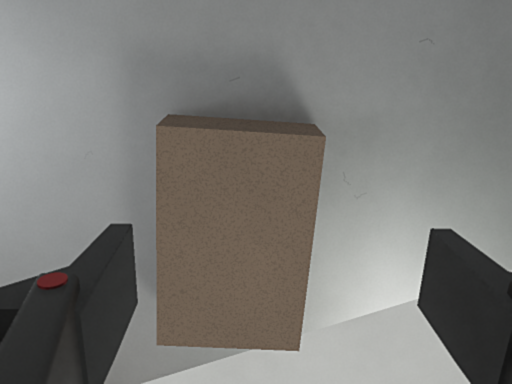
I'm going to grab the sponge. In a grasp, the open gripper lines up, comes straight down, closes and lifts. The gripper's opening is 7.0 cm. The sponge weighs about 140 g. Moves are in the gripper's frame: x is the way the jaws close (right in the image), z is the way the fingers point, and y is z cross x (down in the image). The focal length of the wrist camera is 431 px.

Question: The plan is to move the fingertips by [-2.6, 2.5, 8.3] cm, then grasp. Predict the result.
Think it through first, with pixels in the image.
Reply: Open fingertips: [122, 223] and [282, 226]
Their height above the table: 1.1 cm
Way in: a finger hits the sponge at [285, 264].
Answer: A finger hits the sponge on the way in.

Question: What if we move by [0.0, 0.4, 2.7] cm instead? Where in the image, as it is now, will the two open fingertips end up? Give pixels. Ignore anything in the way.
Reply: [157, 234] and [386, 237]

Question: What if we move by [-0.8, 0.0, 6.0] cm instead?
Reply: [150, 186] and [338, 189]

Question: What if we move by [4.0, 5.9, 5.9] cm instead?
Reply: [273, 324] and [439, 325]

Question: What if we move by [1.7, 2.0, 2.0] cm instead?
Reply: [213, 293] and [442, 295]

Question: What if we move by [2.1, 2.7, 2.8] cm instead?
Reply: [227, 298] and [440, 300]

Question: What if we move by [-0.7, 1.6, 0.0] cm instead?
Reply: [109, 321] and [385, 323]
